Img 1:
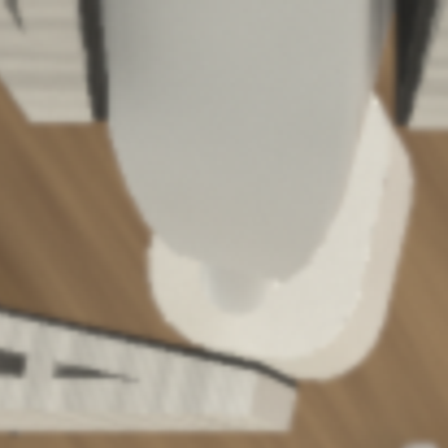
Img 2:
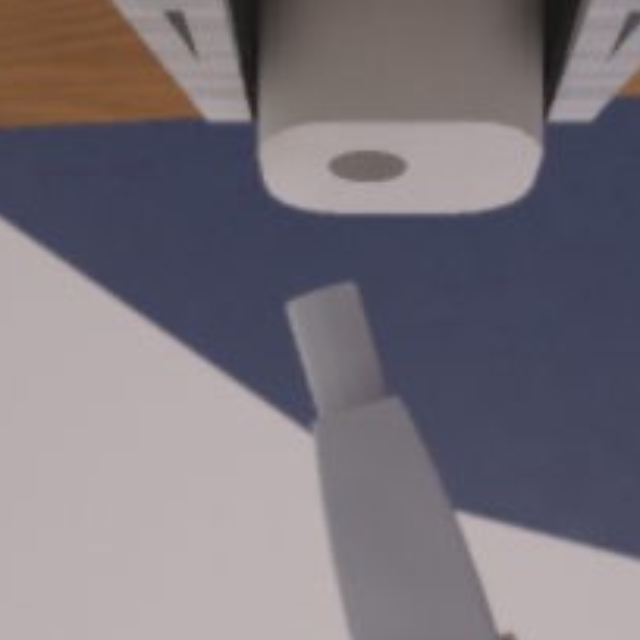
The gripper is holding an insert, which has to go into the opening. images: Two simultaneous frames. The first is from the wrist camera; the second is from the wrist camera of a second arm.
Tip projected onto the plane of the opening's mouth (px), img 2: (319, 178)
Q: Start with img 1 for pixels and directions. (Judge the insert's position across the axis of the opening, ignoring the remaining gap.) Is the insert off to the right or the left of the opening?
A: It's off to the right.
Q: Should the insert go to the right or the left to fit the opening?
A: It should go to the left.
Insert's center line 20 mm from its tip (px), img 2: (379, 492)
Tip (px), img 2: (320, 293)
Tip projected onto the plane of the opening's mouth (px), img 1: (263, 296)
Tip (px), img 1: (238, 277)
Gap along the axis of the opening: 10.8 mm
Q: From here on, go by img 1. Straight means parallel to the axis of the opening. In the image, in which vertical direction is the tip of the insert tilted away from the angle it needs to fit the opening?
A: Down
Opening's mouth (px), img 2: (367, 166)
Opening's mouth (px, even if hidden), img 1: (246, 240)
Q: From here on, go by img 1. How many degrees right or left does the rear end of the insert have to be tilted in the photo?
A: 14° left.
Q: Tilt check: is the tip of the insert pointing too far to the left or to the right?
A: left
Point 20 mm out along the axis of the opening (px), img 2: (367, 382)
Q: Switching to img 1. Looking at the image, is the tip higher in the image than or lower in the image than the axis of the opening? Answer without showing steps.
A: Lower
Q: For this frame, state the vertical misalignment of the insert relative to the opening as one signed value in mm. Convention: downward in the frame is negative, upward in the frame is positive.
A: -5.2 mm
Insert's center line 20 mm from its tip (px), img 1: (244, 168)
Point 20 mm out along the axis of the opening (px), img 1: (195, 195)
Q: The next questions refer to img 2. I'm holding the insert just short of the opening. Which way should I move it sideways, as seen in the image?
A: Right.
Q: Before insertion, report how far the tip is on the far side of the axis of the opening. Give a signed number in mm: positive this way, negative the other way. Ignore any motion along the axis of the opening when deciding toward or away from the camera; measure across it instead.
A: 3.0
